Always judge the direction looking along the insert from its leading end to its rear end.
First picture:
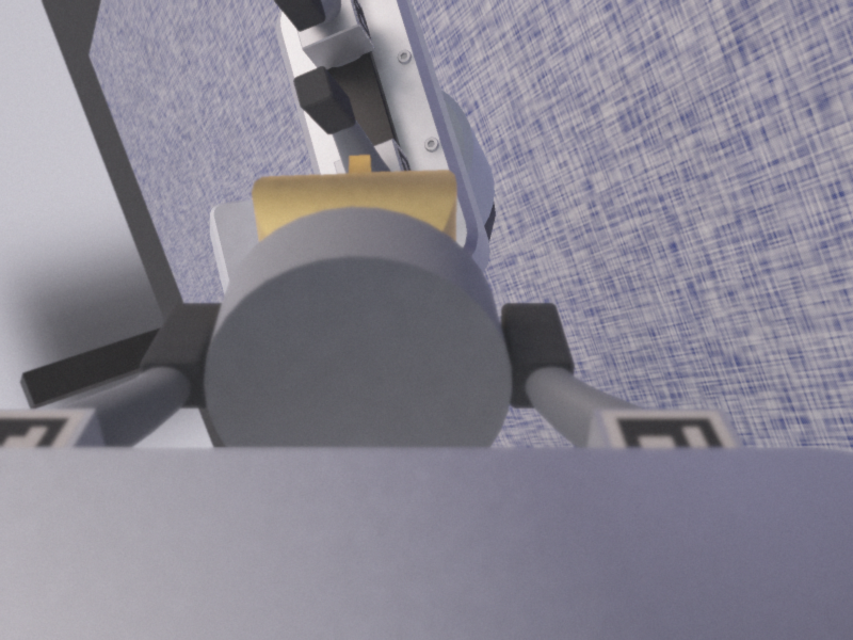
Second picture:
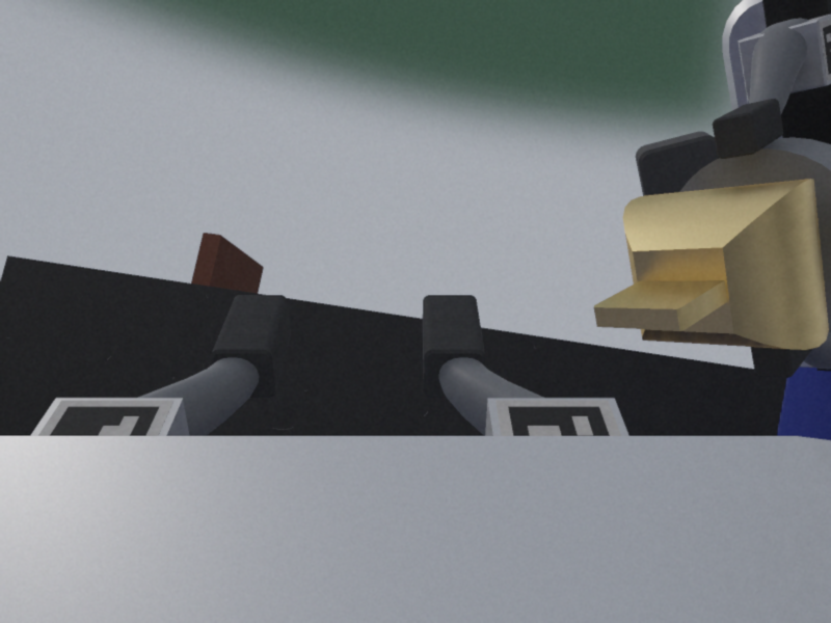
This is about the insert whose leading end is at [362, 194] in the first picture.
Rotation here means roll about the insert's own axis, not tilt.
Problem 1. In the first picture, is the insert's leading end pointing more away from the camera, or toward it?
away

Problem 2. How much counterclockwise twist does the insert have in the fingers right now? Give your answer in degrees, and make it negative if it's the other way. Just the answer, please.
-1
